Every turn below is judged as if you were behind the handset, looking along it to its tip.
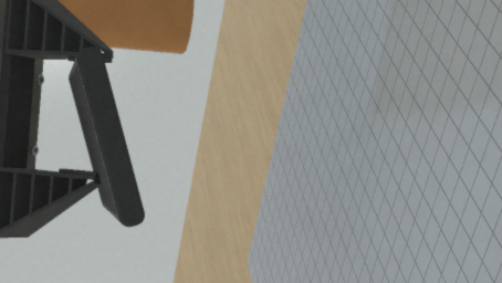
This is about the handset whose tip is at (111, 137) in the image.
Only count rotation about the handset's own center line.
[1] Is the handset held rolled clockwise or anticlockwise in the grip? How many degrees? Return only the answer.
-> clockwise, 20°
